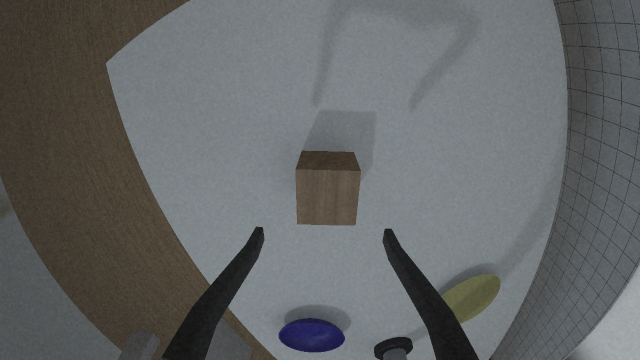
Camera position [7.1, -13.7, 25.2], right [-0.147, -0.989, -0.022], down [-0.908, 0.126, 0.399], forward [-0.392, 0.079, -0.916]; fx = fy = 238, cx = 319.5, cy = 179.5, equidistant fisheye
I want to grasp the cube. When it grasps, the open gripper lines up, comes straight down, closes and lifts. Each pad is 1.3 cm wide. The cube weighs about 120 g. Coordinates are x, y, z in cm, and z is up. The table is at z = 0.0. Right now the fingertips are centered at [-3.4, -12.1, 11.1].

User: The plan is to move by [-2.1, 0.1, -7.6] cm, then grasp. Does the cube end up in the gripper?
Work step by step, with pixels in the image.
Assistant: Open fingertips: [283, 207] and [367, 208]
Their height above the table: 3.5 cm
Way in: clear.
The fingers overlap it by 2.3 cm from their tips.
Width at the pads: 5.7 cm
Once gripped, the pads press on it head-on.
Weight: about 120 g
Center of mass: [327, 186], 2.6 cm horizontally from the middle of where it's gripped
The pads can hold that.
Answer: Yes

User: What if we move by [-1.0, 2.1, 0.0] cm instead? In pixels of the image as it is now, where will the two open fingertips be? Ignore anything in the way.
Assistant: [243, 245] and [356, 249]

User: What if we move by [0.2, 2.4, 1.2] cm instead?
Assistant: [230, 243] and [353, 248]

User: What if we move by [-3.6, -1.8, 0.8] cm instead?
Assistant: [295, 272] and [406, 271]

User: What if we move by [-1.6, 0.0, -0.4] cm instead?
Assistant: [270, 247] and [382, 248]
